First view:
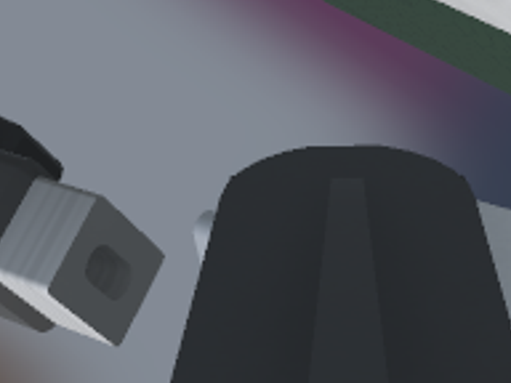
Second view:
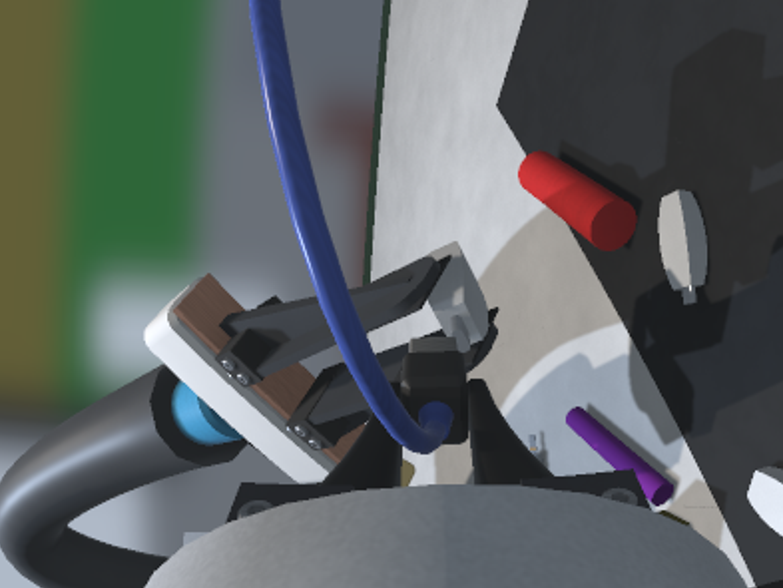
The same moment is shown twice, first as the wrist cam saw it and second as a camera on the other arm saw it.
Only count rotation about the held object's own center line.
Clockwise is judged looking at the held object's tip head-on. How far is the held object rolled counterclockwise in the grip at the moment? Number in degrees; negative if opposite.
-15
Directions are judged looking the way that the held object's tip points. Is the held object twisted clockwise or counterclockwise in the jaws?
counterclockwise
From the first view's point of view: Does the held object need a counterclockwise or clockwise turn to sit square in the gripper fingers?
clockwise
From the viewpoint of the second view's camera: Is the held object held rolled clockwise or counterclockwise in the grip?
clockwise
